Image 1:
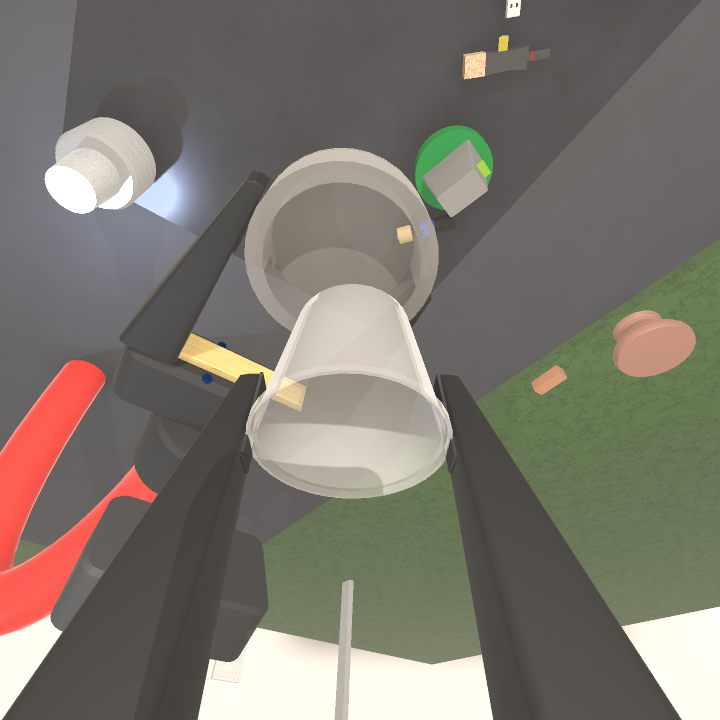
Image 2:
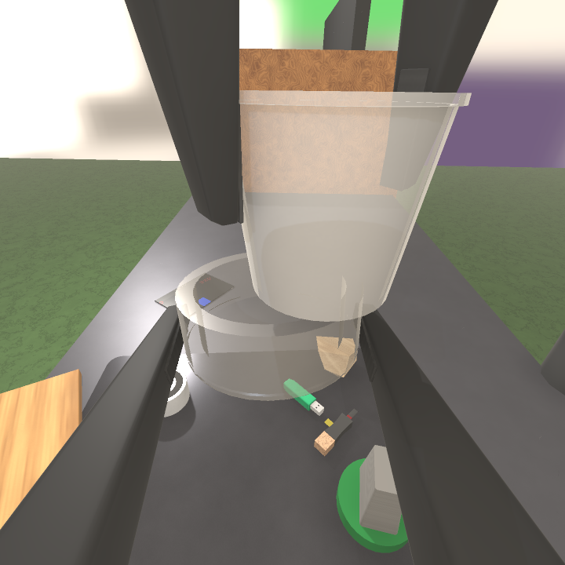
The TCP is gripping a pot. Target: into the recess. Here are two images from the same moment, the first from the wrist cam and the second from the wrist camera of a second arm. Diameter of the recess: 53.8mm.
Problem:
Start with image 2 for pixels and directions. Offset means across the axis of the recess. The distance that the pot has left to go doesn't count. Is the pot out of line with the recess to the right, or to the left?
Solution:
right
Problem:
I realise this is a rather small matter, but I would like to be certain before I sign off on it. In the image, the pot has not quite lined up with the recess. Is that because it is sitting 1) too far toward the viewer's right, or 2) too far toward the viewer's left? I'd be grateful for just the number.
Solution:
1
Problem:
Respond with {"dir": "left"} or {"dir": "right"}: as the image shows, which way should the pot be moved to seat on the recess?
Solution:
{"dir": "left"}
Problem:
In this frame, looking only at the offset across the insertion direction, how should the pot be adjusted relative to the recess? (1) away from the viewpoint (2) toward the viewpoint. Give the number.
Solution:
1
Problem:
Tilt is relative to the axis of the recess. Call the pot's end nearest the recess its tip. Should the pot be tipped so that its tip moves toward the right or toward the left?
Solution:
Its tip should move toward the right.
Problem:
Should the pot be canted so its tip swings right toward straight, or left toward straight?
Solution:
Right
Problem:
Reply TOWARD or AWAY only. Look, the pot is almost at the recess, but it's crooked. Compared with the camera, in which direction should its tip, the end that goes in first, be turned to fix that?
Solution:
TOWARD
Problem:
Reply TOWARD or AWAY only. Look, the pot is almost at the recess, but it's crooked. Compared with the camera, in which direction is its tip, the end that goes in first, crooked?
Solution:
AWAY
